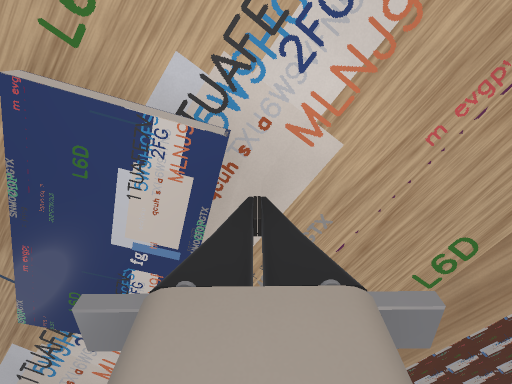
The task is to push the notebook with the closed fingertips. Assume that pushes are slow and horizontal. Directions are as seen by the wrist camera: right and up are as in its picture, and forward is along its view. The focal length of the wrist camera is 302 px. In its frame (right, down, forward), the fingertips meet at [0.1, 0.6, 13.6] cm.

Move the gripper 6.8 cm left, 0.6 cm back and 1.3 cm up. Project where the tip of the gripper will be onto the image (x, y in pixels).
[99, 175]

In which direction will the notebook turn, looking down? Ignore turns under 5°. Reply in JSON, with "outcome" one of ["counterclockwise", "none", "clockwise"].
{"outcome": "counterclockwise"}
